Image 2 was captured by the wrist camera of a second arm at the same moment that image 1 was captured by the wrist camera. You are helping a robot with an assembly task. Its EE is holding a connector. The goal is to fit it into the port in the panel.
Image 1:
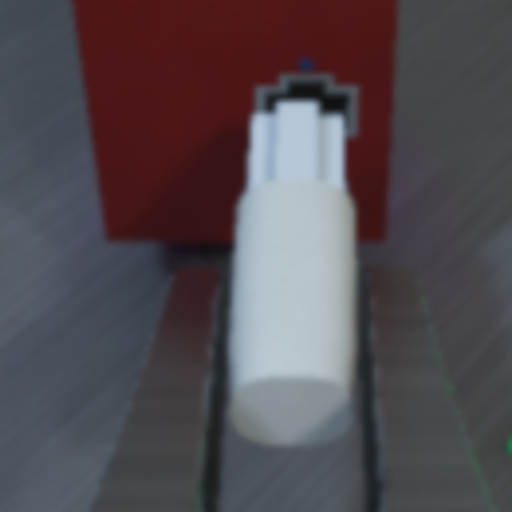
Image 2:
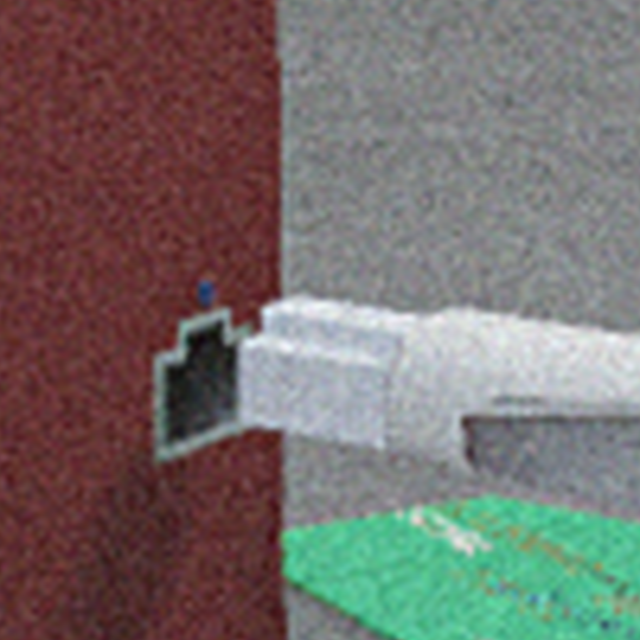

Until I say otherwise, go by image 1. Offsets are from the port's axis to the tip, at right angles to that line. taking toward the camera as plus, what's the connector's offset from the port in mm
+3.4 mm
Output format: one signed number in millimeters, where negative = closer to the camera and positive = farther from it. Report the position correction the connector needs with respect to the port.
3.4
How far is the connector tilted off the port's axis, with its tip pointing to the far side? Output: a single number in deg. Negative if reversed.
-1
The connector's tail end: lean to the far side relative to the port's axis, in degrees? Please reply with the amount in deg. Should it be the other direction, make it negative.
1
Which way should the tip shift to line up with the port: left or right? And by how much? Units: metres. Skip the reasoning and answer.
0.0011 m right
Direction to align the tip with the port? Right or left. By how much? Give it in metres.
0.0011 m right
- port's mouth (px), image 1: (306, 111)
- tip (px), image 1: (298, 132)
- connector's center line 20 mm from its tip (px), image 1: (295, 244)
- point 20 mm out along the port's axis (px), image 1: (306, 213)
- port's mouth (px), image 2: (205, 392)
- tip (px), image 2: (277, 367)
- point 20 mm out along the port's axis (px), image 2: (404, 422)
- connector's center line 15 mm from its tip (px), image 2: (430, 393)
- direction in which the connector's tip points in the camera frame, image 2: [-0.85, -0.07, 0.52]
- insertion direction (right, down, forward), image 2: [-0.85, -0.06, 0.52]
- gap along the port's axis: 0.0083 m
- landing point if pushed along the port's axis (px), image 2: (197, 355)
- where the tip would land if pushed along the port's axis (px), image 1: (298, 92)
